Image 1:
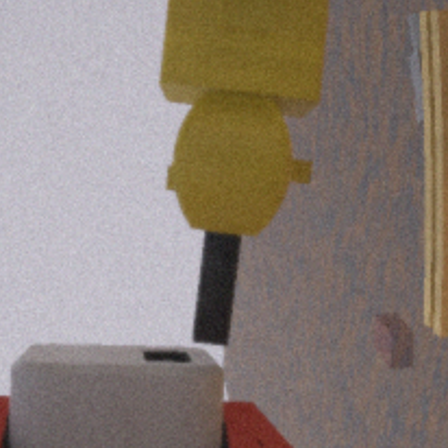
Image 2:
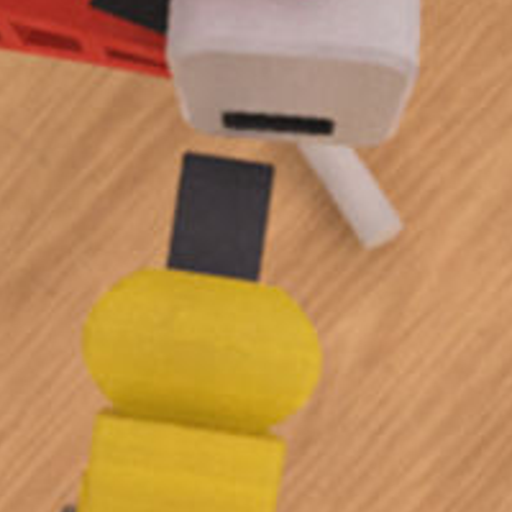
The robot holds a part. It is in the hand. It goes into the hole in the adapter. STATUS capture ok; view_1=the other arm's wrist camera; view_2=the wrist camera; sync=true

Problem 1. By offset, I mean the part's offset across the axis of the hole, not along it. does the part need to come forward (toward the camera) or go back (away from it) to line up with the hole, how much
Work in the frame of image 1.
back, 4.4 mm
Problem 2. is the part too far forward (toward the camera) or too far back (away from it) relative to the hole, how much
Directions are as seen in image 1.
too far forward, 4.4 mm
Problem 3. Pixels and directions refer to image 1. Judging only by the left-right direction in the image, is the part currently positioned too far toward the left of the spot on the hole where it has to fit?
No
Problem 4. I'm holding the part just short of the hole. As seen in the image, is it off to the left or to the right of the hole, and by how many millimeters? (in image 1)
To the right, 5.1 mm
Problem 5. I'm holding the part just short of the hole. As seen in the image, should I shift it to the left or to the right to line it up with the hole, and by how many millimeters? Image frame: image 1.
To the left, 5.1 mm
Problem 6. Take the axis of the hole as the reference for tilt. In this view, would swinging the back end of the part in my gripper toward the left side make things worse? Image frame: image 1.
No
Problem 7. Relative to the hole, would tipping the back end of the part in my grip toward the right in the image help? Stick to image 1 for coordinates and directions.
No
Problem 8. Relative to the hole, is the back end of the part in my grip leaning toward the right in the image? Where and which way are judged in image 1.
Yes
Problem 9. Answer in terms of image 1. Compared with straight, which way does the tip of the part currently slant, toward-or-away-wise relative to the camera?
Away from the camera
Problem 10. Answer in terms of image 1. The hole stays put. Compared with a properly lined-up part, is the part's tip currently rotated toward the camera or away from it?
The tip is rotated 4° away from the camera.
